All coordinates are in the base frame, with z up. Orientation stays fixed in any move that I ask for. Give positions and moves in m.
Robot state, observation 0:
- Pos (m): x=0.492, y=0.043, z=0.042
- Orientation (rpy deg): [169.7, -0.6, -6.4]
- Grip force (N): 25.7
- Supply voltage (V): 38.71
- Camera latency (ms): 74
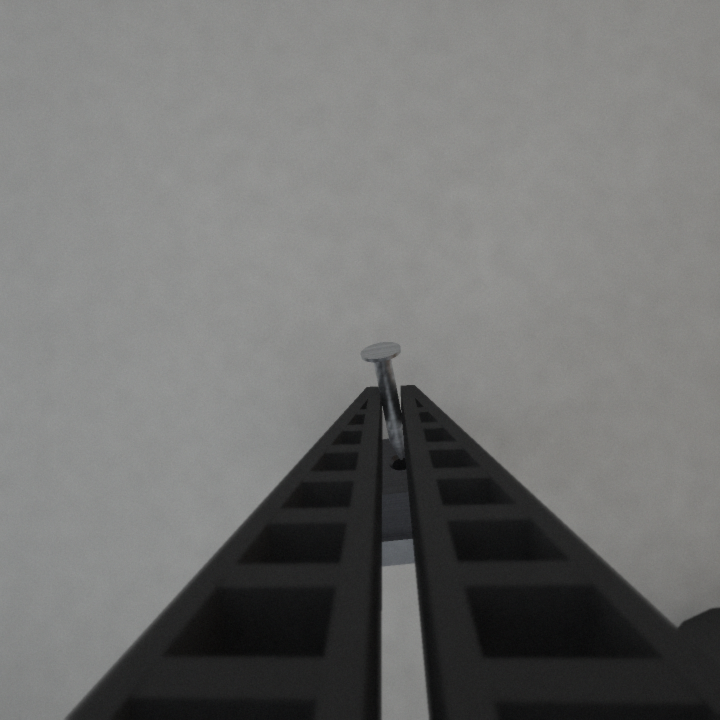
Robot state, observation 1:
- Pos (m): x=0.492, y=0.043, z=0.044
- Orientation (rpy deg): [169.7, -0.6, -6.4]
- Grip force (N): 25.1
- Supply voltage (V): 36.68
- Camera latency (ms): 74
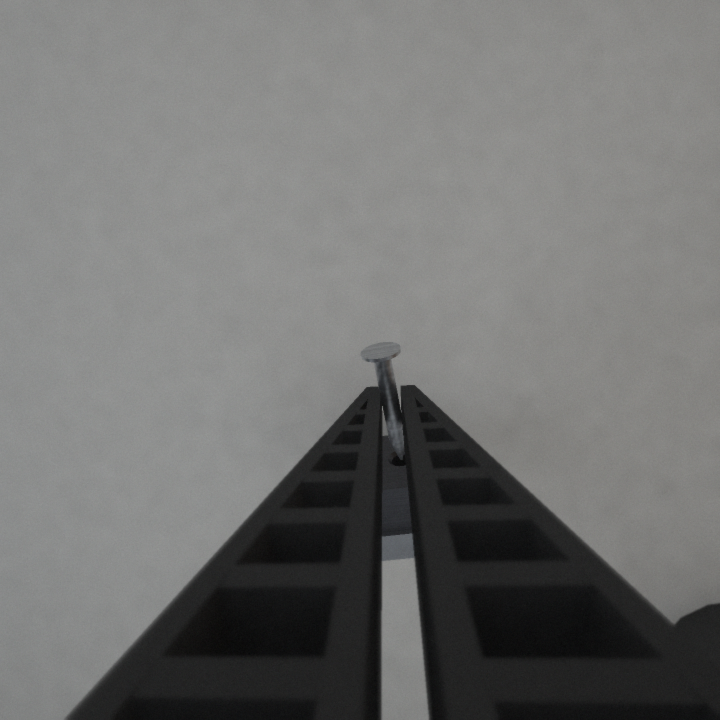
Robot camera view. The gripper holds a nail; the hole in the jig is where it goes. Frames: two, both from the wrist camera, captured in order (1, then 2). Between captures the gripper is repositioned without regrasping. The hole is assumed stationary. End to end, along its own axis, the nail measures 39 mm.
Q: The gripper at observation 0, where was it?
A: x=0.492, y=0.043, z=0.042
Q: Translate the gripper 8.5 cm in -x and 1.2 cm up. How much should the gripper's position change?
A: x=-0.085, y=0.000, z=0.012
